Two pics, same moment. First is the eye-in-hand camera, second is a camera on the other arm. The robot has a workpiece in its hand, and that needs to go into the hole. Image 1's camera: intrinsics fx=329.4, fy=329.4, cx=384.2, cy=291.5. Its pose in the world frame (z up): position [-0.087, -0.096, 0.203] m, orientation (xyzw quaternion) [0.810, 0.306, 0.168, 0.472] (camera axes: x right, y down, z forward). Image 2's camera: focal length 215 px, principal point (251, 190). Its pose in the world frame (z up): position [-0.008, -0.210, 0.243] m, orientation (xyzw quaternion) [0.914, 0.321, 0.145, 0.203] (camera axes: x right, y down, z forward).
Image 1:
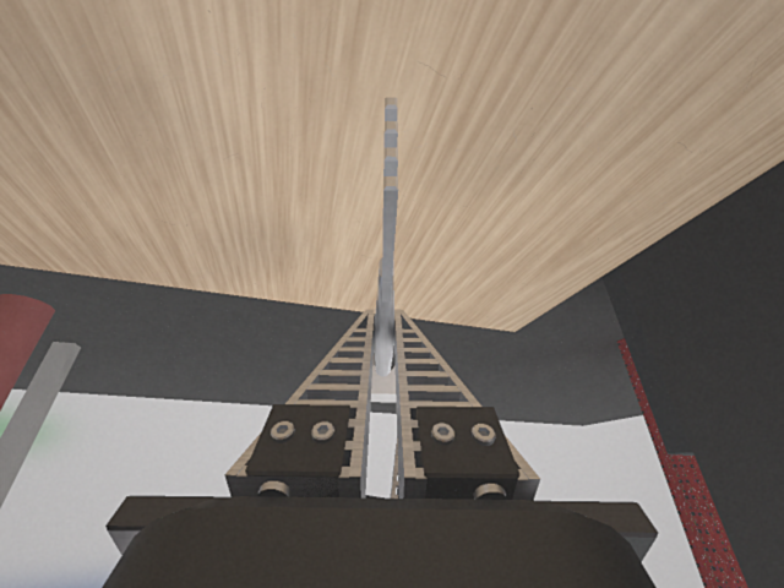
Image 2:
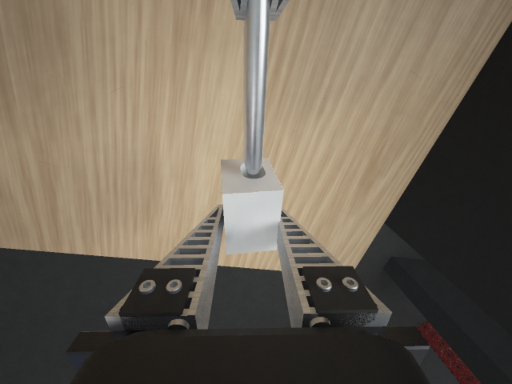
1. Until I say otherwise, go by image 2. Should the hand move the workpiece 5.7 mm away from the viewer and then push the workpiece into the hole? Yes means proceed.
Yes. It's already straight, so go ahead.
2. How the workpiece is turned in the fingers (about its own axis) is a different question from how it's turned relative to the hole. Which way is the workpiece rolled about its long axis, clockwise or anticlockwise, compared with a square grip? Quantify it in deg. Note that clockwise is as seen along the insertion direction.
0°
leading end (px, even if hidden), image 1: (383, 364)
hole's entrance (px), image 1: (384, 356)
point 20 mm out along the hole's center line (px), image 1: (385, 346)
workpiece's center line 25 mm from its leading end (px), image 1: (383, 353)
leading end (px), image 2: (252, 170)
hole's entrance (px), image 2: (252, 169)
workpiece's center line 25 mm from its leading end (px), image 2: (253, 118)
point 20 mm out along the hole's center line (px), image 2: (253, 131)
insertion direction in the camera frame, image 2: [-0.02, 0.84, 0.54]
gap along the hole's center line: 2.7 mm
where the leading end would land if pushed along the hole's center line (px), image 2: (252, 175)
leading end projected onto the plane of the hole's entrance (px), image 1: (383, 365)
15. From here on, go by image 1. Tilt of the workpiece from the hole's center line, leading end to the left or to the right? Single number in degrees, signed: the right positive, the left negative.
0
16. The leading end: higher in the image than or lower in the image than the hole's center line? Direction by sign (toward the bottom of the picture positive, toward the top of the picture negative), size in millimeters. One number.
5.7
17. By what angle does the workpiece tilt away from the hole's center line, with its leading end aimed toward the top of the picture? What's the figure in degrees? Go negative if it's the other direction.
0
